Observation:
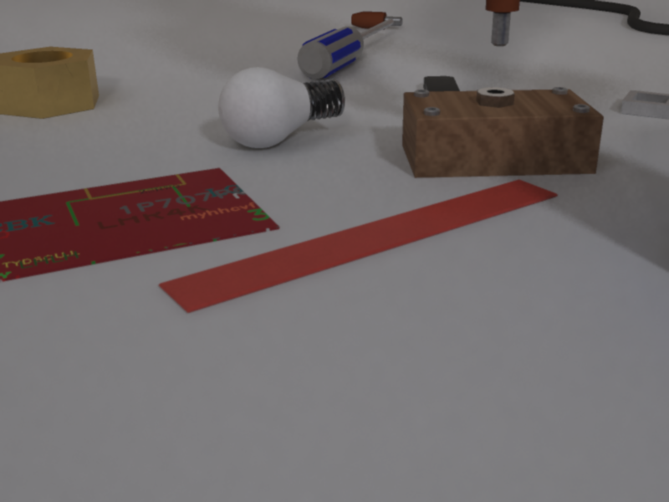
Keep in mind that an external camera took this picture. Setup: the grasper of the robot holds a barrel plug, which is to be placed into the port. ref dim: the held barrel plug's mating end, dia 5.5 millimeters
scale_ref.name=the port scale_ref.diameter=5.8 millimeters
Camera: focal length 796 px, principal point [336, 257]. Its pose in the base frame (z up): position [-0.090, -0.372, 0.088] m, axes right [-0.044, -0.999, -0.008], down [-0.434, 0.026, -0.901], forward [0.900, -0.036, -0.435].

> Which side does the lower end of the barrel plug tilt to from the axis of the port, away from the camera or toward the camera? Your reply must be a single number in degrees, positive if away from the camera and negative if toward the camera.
0

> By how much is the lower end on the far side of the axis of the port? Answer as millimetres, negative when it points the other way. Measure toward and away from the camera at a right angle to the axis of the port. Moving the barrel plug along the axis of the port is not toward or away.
+0.2

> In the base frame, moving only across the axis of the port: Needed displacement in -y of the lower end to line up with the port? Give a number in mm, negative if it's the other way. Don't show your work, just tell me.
-0.1

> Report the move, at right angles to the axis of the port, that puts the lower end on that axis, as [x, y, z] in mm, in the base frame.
[-0.1, 0.1, 0.0]

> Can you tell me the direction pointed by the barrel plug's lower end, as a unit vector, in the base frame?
[0.00, 0.00, -1.00]

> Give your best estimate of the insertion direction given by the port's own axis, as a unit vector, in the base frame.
[0.00, 0.00, -1.00]

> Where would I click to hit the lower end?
[499, 45]

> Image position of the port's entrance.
[495, 91]

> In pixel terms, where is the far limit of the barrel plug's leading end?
[499, 44]

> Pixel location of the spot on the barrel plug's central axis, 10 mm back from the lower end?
[501, 13]

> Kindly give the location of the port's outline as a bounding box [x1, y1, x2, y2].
[486, 89, 504, 93]

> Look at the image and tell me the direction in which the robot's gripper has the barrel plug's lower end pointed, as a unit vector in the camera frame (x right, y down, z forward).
[0.01, 0.90, 0.43]

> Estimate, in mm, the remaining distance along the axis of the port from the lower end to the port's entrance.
15.0 mm

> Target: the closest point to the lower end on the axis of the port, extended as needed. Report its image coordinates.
[499, 45]

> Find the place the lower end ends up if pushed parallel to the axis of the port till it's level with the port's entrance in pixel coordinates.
[495, 91]
